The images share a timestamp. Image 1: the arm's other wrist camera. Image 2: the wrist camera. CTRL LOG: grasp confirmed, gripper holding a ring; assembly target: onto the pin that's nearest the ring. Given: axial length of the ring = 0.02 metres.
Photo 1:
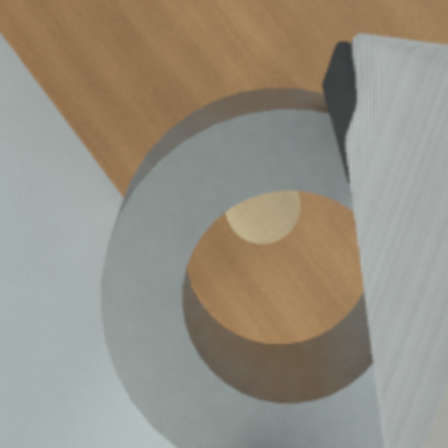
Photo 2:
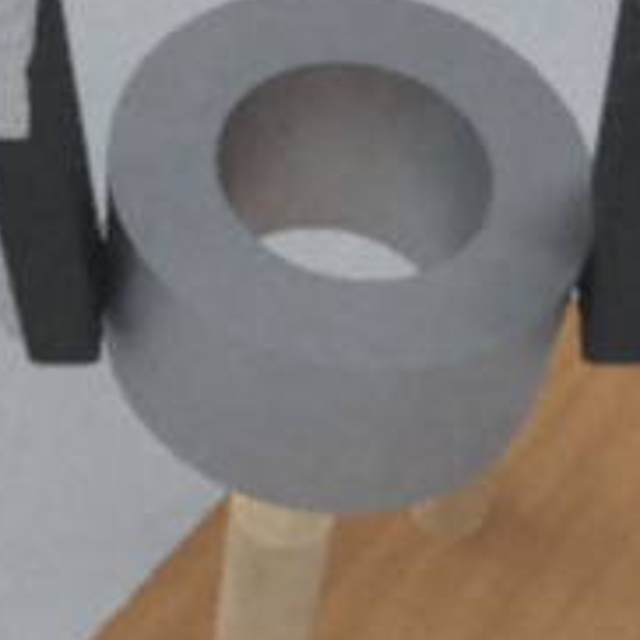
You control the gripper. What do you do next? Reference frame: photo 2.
It's lined up and straight, so slide it straight on.
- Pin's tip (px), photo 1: (262, 206)
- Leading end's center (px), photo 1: (279, 251)
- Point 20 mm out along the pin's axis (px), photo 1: (269, 241)
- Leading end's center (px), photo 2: (325, 328)
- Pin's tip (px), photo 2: (283, 504)
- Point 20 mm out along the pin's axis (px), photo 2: (302, 386)
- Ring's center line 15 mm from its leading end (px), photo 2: (347, 211)
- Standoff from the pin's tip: 29.1 mm
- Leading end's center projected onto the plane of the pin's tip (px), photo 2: (294, 507)
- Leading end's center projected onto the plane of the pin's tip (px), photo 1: (267, 199)

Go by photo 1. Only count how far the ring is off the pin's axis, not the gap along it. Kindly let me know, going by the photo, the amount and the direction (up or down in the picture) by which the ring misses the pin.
Up, 1.0 mm
